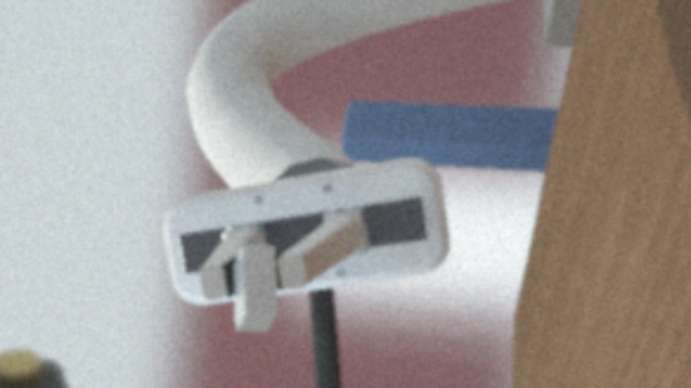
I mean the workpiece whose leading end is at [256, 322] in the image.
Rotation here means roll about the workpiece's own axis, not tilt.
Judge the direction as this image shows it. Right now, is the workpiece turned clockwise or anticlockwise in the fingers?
Clockwise
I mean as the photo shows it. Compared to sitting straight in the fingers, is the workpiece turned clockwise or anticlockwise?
Clockwise
